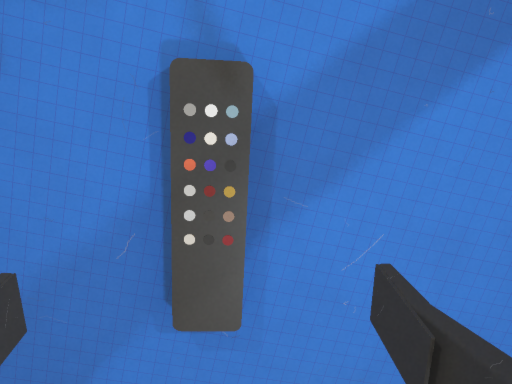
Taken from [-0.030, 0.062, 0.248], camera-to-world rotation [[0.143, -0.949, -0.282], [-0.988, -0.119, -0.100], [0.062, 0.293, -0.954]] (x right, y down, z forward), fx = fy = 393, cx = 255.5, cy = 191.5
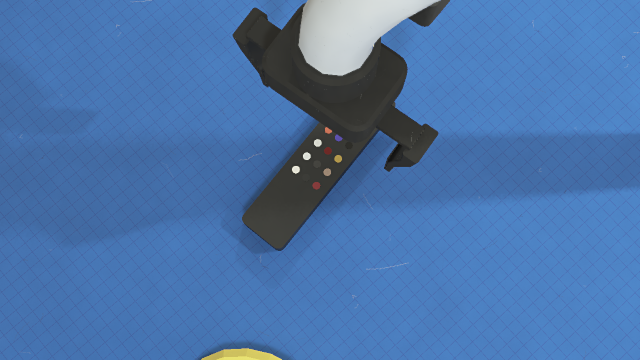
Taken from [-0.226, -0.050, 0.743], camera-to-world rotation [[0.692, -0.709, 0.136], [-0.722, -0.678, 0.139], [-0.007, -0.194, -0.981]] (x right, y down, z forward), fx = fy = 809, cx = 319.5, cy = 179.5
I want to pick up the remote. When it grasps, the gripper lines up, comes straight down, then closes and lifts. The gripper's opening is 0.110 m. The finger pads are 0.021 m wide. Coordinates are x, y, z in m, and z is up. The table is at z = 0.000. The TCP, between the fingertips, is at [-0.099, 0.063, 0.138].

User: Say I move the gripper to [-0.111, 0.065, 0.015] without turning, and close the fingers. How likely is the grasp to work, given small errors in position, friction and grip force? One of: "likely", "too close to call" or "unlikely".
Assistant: likely

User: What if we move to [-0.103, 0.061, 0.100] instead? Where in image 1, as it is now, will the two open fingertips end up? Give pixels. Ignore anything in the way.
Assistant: [75, 258] and [343, 252]
